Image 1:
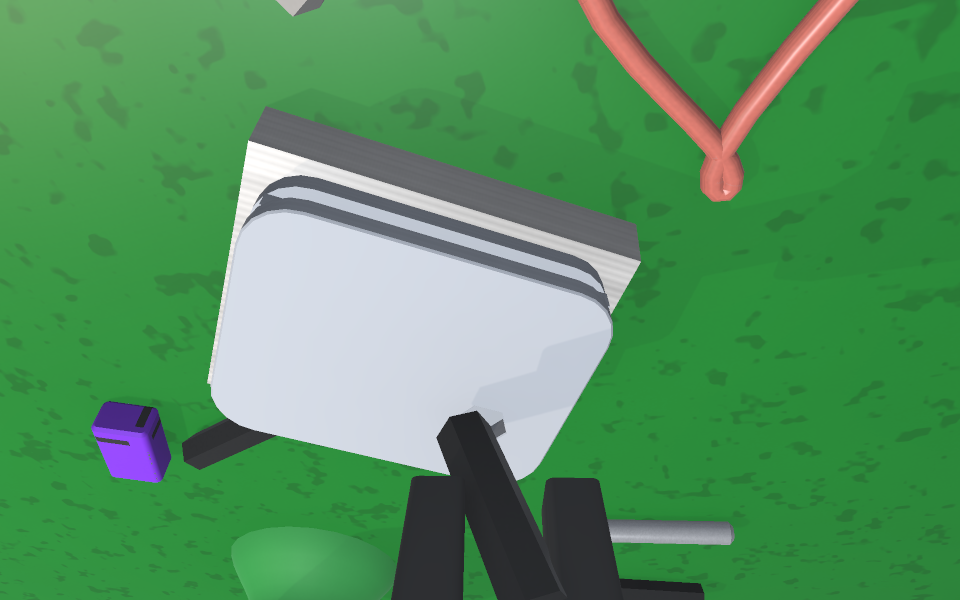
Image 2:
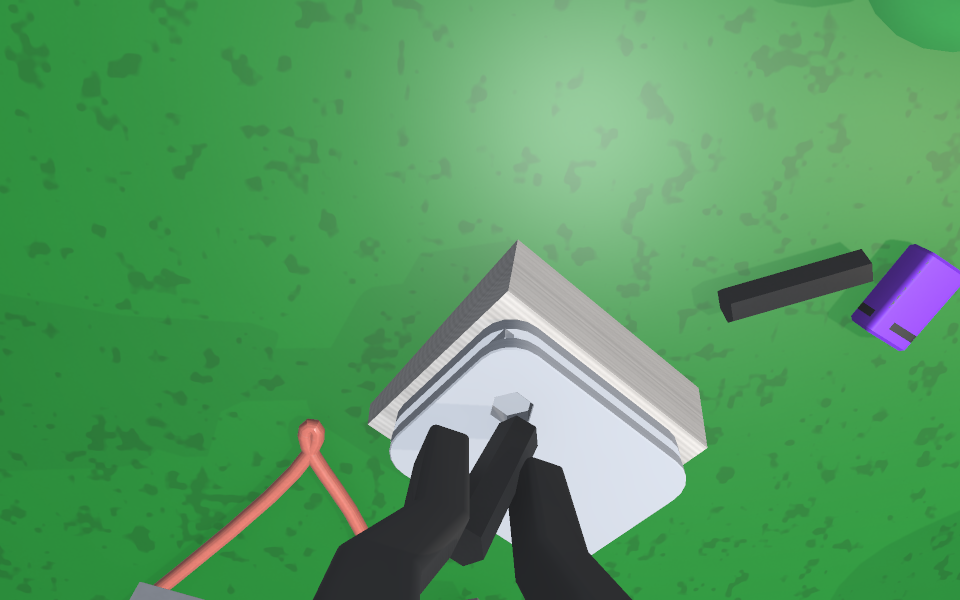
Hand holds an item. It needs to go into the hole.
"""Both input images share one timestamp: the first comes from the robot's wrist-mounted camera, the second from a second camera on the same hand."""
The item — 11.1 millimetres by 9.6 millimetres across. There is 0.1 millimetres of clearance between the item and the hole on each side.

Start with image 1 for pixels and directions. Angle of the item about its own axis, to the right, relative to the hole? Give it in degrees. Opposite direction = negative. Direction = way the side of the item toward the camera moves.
-19
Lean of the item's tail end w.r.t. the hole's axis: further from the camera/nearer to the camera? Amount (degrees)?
nearer, 1°
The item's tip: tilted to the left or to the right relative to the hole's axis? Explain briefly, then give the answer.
Tip at (463, 431)
30 mm back along its center line: (517, 557)
If it were straight, that would be at (460, 567)
The difference has a component of 56.7 px to the right
At about 6.15 px/mm, that's 56.7 / 6.15 = 9.2 mm
Its tail end leans asin(9.2 / 30) = 18° that way, so its tip points to the left
Answer: left
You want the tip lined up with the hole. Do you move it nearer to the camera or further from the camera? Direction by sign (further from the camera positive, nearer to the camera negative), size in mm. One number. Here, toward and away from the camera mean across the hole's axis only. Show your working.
Image 1: tip at (463, 431), hole at (480, 426)
Image 2: tip at (518, 434), hole at (511, 410)
Let g be the gap along the axis, d the offset away from image 1's camera, and s the offset to the right in image 1
s ≈ -3.3 mm
In image 1 it looks 1.0 mm out along the axis: 0.72 g + 0.7 d + 0.01 s = 1.0
In image 2 it looks 6.0 mm out along the axis: 0.64 g - 0.71 d - 0.3 s = 6.0
Solving: g = 4.4 mm, d = -3.1 mm
Answer: 3.1
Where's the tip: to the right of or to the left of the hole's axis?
left
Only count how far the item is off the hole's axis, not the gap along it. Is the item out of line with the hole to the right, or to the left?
left
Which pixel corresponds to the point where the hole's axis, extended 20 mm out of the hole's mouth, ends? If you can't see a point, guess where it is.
(480, 506)
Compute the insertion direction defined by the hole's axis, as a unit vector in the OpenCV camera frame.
[0.00, -0.58, 0.81]
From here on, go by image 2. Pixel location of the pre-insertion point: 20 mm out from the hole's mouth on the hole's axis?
(510, 466)
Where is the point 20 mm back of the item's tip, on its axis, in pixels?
(492, 483)
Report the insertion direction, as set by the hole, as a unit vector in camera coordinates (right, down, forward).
[0.05, -0.51, 0.86]
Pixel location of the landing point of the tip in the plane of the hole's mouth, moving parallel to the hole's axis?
(518, 422)
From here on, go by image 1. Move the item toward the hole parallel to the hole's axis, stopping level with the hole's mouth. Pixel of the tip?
(463, 415)
